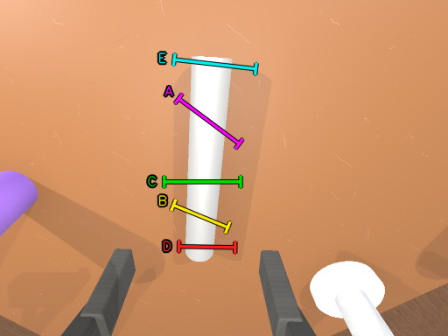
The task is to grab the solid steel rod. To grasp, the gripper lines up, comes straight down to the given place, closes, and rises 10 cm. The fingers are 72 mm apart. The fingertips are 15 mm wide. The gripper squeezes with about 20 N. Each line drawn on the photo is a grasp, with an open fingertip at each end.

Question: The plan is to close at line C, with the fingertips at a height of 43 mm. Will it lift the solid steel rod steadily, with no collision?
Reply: No.
